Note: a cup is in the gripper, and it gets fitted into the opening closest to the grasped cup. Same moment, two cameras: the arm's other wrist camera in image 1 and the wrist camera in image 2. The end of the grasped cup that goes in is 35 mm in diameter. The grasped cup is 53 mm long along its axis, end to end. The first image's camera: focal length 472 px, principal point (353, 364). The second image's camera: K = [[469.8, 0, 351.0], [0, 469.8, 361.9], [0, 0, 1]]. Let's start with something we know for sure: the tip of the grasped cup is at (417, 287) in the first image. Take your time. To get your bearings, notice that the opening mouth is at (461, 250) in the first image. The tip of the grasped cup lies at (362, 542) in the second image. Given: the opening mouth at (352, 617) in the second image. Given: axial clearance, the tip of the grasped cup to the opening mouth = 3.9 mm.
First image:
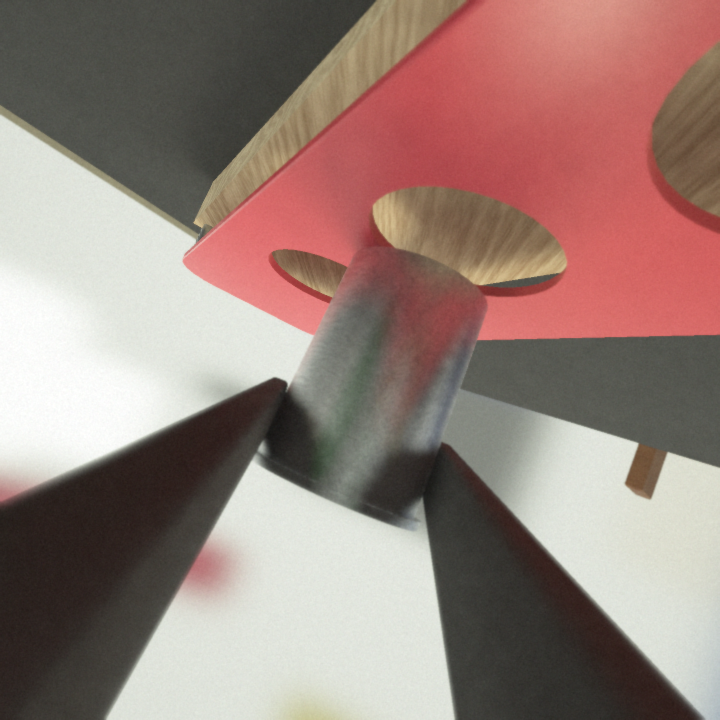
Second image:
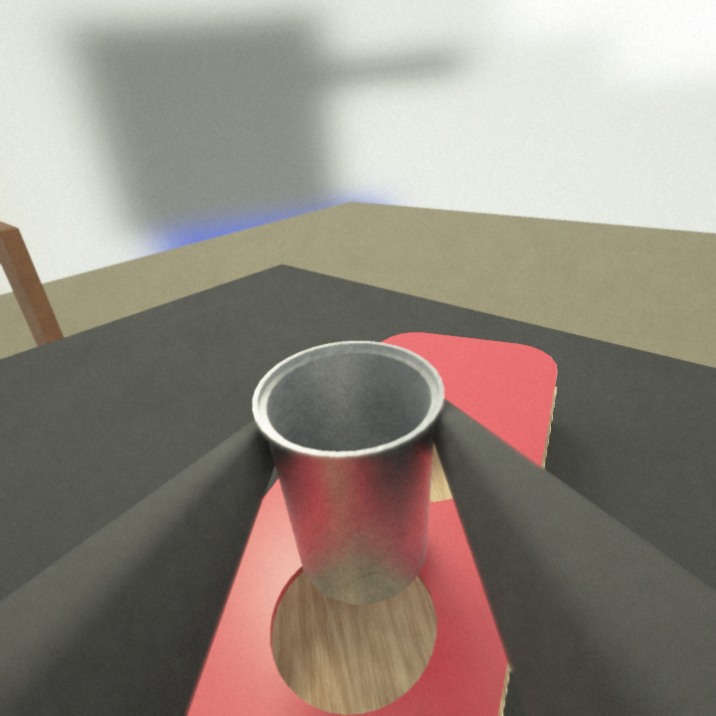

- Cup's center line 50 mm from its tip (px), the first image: (336, 480)
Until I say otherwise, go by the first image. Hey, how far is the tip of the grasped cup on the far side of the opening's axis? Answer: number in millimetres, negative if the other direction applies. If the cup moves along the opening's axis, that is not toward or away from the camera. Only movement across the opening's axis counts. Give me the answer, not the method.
17.4
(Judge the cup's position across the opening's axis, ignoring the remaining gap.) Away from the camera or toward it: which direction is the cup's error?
Away from the camera.
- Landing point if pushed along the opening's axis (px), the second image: (364, 551)
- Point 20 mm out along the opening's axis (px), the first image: (430, 337)
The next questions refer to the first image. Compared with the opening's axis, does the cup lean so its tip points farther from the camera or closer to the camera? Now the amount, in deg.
0 degrees
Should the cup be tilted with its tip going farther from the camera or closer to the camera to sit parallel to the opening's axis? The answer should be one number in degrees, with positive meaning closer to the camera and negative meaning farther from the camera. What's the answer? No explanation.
0
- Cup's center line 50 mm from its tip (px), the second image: (348, 398)
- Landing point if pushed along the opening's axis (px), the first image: (423, 273)
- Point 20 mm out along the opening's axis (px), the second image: (342, 568)
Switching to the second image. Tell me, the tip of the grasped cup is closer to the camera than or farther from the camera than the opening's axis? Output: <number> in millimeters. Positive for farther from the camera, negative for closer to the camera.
17.5
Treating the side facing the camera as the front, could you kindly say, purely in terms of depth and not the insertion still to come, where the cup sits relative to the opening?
Behind it
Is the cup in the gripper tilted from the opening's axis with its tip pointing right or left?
Left
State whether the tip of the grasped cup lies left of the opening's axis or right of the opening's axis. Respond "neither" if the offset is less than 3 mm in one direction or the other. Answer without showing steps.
Right
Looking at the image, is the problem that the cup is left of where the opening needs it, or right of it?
It's right of it.
